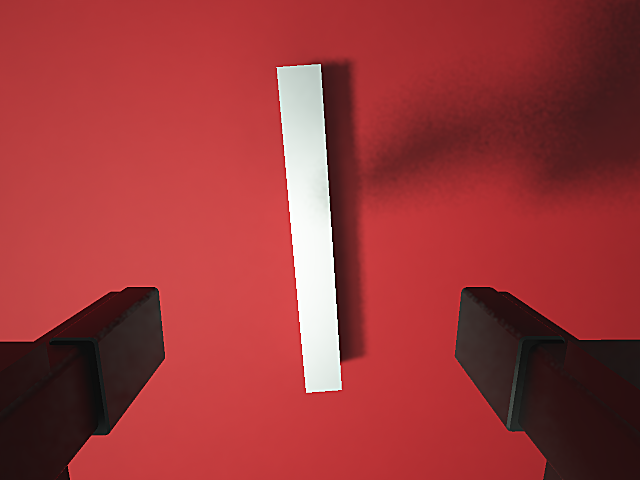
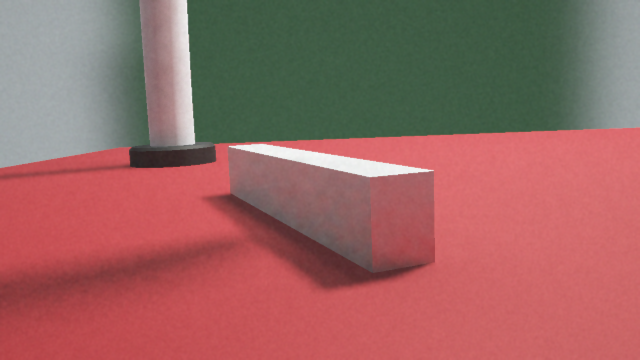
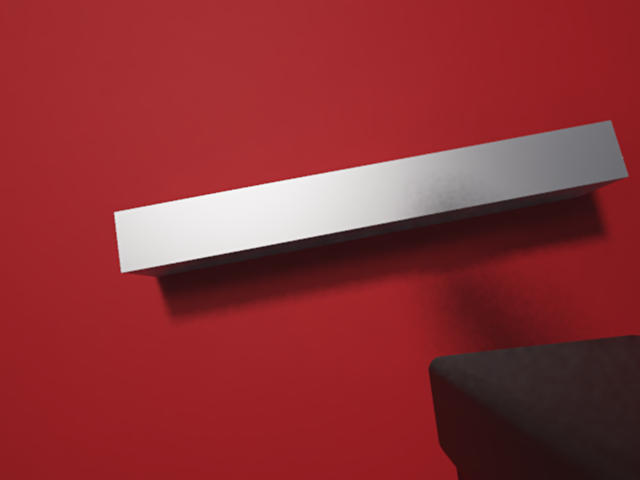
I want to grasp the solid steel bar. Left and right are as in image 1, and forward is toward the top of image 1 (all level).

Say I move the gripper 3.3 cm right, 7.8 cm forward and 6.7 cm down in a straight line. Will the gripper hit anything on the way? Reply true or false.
false
